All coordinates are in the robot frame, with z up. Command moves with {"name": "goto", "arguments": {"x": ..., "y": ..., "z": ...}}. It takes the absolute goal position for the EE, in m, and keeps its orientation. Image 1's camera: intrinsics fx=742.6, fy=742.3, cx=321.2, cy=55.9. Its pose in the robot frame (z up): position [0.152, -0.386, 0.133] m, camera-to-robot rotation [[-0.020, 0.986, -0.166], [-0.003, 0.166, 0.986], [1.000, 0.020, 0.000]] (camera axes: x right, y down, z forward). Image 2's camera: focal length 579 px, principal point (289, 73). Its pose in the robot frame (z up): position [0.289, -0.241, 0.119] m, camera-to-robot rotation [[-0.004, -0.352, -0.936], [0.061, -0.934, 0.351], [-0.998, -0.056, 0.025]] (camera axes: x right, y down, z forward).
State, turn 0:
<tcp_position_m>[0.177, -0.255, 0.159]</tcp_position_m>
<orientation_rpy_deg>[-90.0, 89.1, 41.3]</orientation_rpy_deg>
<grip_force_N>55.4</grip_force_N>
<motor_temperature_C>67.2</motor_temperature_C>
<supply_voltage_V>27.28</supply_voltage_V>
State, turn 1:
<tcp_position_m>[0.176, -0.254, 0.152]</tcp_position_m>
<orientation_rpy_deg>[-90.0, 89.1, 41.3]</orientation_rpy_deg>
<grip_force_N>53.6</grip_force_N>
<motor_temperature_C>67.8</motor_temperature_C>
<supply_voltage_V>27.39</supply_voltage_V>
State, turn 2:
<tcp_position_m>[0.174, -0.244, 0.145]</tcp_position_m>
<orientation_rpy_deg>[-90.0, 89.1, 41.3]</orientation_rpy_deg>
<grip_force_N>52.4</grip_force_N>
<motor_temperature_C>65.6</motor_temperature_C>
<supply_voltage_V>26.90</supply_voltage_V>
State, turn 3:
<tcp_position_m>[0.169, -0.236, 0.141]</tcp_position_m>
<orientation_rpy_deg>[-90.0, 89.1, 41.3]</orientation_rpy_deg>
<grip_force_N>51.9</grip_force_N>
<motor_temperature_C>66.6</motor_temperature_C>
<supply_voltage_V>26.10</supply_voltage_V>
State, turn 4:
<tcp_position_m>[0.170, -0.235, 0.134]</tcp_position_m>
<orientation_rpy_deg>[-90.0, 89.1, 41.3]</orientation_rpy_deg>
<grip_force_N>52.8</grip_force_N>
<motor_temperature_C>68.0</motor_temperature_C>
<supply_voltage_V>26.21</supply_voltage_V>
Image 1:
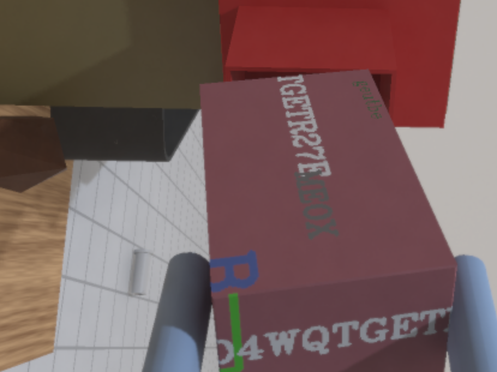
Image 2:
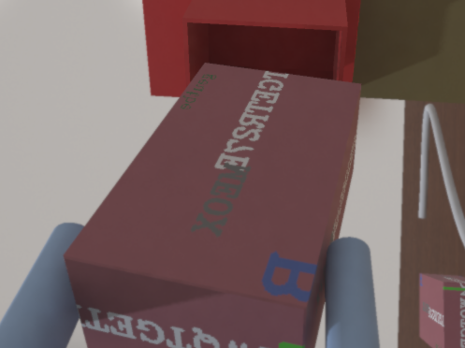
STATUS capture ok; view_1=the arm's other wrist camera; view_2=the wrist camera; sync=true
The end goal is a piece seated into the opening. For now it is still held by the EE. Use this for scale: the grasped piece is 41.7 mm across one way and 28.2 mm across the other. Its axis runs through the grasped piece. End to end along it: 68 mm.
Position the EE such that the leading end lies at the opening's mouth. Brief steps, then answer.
Now at [0.170, -0.235, 0.134]
Move by [-0.003, 0.013, 0.006]
x: 0.170 - 0.003 = 0.167
y: -0.235 + 0.013 = -0.222
z: 0.134 + 0.006 = 0.140
So: {"name": "goto", "arguments": {"x": 0.167, "y": -0.222, "z": 0.140}}
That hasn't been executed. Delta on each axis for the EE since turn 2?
[-0.004, 0.009, -0.011]
